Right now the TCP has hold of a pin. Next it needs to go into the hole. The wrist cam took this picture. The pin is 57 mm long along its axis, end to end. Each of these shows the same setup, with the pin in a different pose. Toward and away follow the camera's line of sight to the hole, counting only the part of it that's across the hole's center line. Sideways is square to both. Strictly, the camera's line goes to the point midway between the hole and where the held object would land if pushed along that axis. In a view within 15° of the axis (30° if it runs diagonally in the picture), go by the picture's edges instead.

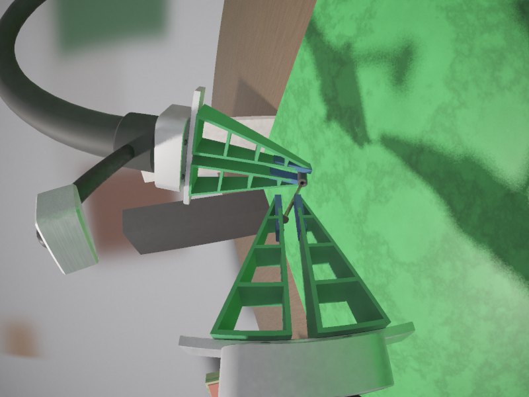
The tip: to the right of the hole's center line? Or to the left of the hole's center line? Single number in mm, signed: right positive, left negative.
-1.1
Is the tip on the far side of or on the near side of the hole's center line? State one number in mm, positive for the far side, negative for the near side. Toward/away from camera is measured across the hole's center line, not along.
0.8
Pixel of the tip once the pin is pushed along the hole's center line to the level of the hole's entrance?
(301, 184)
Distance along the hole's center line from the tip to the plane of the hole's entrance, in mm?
0.2 mm

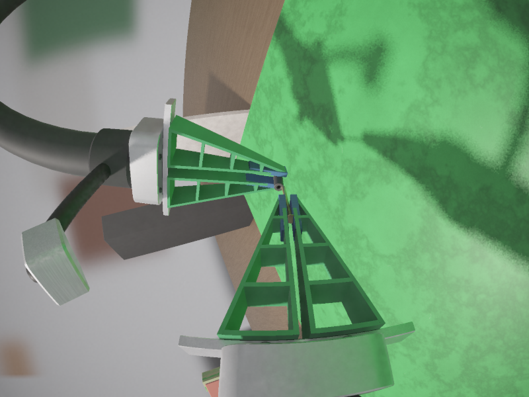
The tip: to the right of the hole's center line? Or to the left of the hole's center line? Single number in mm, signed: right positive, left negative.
3.6
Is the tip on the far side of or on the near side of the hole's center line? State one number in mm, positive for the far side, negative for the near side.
-2.3
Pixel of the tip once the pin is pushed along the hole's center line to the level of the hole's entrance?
(282, 185)
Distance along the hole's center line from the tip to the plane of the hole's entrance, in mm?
0.2 mm

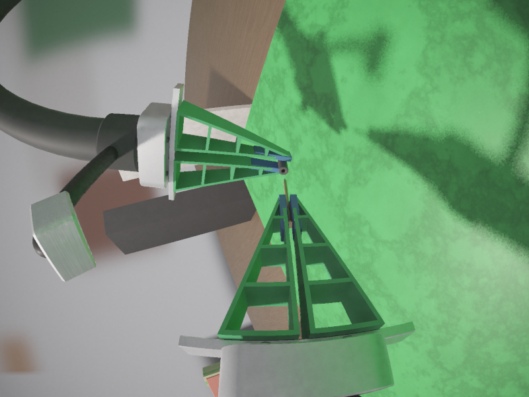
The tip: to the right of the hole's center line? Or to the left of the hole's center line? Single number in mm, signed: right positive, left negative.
0.0
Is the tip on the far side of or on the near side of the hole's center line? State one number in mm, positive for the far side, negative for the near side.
0.0
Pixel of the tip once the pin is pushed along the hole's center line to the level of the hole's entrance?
(283, 171)
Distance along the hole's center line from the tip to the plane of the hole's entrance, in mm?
11.2 mm

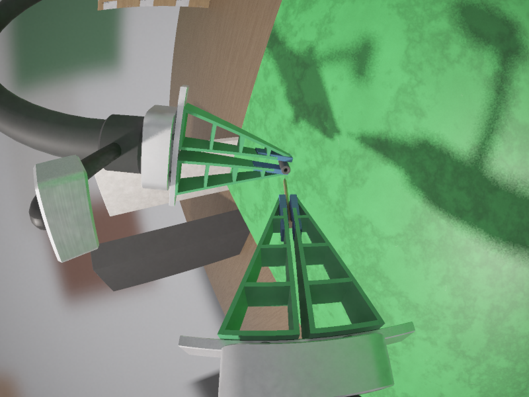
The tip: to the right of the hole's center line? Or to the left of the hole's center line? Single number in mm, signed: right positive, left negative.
-4.0
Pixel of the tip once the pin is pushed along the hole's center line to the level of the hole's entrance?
(282, 171)
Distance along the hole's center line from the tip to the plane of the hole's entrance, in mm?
14.9 mm

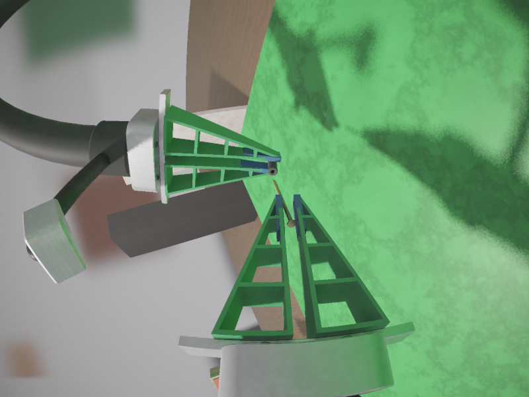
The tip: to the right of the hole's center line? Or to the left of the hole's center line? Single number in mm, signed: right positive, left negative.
0.0
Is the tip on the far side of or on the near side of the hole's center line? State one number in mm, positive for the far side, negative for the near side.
0.1
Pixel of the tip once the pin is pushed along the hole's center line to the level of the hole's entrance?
(272, 172)
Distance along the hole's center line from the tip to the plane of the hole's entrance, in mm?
11.3 mm

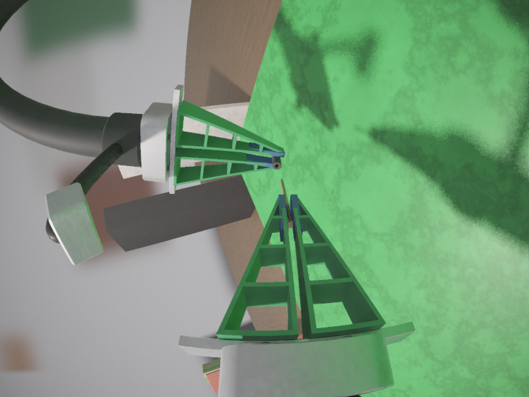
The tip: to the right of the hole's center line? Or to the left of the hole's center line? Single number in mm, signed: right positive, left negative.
2.8
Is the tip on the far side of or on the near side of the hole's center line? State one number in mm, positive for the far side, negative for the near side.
-4.1
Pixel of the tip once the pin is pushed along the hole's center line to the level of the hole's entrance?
(279, 162)
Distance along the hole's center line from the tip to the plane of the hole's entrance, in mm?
26.4 mm

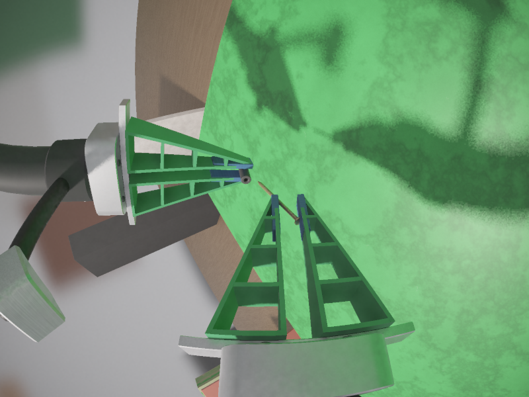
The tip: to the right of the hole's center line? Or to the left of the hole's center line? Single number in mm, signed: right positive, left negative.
9.2
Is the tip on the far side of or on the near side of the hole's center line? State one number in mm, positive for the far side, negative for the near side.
2.4
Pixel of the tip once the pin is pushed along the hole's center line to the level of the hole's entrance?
(257, 179)
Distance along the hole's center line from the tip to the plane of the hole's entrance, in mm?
2.6 mm

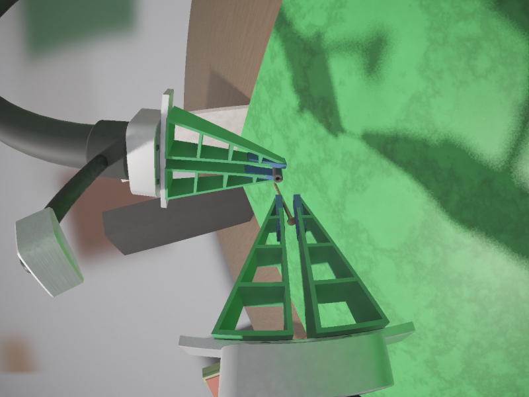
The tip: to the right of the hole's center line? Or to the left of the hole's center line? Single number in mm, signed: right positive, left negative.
-4.0
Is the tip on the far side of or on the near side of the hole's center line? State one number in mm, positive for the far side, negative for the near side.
1.6
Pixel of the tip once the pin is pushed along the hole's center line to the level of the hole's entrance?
(273, 180)
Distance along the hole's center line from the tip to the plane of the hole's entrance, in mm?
1.9 mm
